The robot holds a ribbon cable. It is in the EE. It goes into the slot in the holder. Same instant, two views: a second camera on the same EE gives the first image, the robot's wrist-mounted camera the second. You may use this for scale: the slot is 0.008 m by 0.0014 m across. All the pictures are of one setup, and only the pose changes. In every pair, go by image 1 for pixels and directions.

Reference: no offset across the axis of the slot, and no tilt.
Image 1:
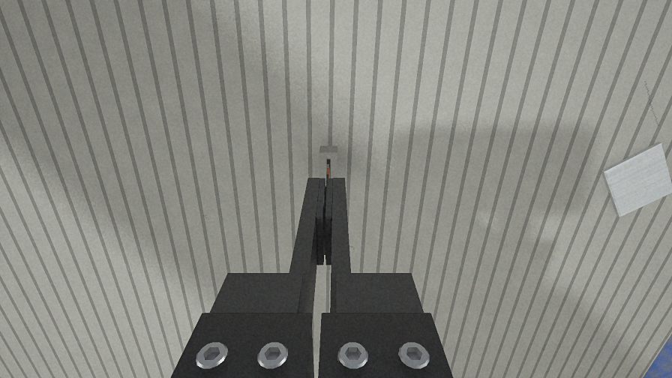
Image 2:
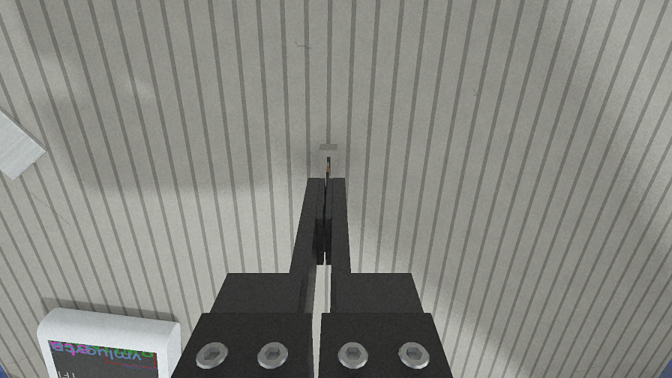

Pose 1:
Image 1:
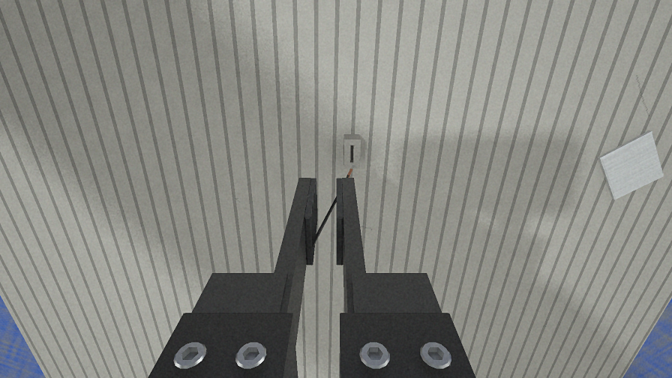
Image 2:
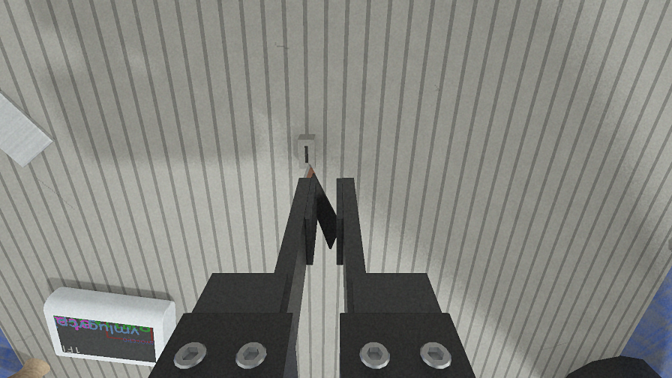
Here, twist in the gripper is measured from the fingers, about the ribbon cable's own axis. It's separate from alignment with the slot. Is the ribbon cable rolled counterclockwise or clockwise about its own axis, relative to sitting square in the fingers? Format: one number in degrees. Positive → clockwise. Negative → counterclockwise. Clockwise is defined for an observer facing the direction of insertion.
21

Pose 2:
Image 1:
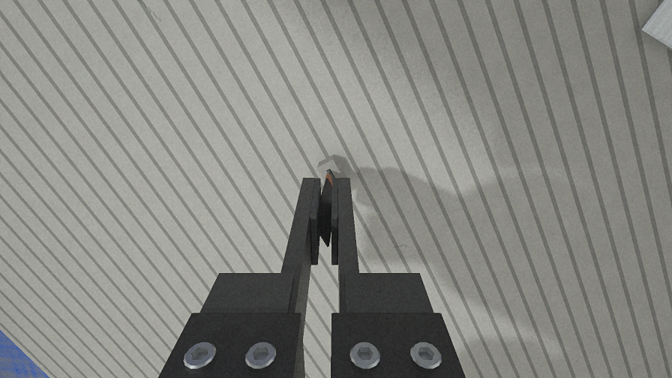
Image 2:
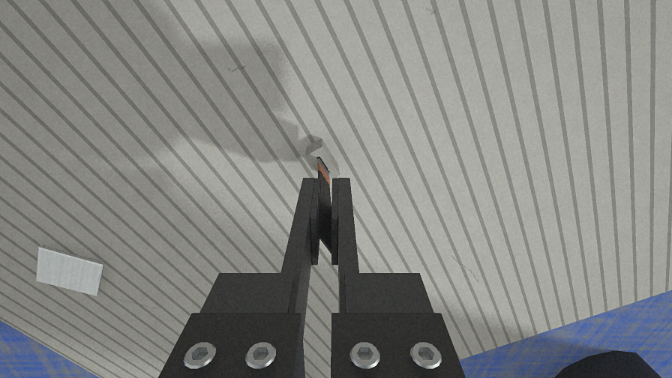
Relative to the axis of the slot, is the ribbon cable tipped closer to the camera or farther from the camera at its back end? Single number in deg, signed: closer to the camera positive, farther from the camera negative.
0
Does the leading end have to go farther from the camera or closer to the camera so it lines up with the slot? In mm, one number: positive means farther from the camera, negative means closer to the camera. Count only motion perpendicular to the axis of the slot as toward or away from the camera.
0
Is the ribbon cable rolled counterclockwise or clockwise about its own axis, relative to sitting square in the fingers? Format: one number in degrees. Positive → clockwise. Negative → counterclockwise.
-29

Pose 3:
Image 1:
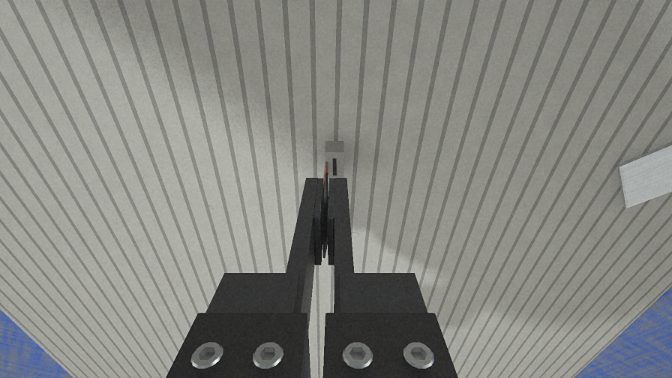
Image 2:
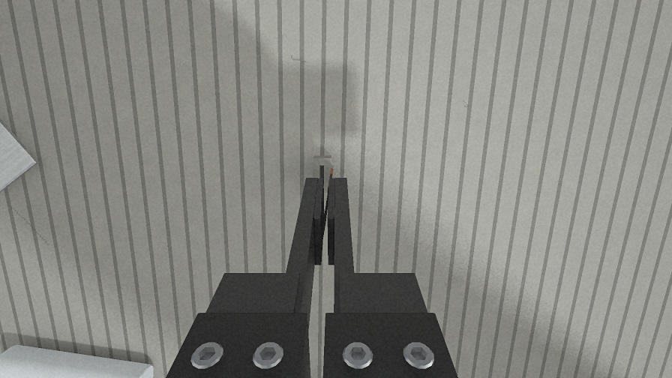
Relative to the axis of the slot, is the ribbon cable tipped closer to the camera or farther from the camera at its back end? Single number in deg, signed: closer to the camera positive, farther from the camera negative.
9
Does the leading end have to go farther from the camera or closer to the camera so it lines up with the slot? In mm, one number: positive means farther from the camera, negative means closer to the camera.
-1
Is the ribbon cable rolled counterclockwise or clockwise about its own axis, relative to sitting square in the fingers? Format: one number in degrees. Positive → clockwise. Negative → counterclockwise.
9

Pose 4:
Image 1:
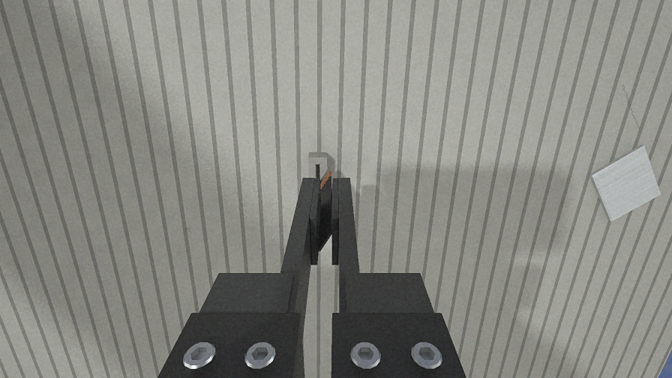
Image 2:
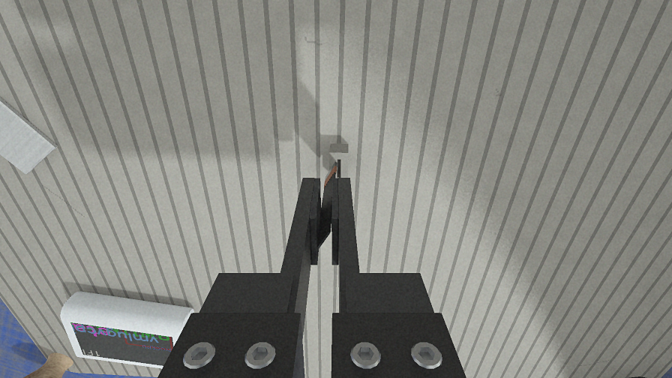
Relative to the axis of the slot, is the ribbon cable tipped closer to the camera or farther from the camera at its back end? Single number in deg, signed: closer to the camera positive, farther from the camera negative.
-4
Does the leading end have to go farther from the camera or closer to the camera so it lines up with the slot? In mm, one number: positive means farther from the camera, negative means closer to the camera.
0
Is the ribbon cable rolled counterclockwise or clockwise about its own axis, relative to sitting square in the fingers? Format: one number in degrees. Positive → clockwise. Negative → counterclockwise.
31
